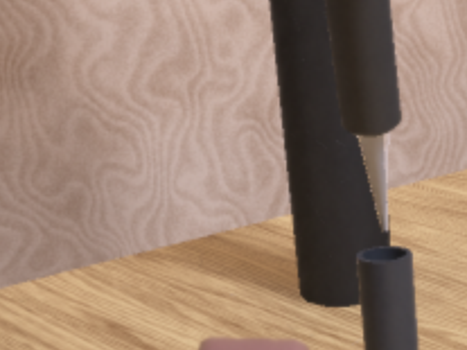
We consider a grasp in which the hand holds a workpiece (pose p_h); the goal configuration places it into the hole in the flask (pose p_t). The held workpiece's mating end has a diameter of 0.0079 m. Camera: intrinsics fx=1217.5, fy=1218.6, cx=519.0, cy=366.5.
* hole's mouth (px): [384, 254]
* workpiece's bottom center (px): [384, 230]
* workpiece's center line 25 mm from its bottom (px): [374, 142]
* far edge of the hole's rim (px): [383, 247]
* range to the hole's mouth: 31.0 cm
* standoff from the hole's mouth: 6.1 mm
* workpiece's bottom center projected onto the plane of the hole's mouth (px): [386, 253]
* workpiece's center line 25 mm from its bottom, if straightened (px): [376, 130]

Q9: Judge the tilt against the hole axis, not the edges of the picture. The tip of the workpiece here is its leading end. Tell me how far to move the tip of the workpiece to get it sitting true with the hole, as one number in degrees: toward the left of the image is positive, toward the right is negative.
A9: 2°

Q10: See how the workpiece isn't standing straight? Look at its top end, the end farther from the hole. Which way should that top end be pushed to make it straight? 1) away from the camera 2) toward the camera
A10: 1

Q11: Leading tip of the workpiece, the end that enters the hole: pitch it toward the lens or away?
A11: Toward the lens

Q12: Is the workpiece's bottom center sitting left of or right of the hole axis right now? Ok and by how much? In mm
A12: 0.5 mm right
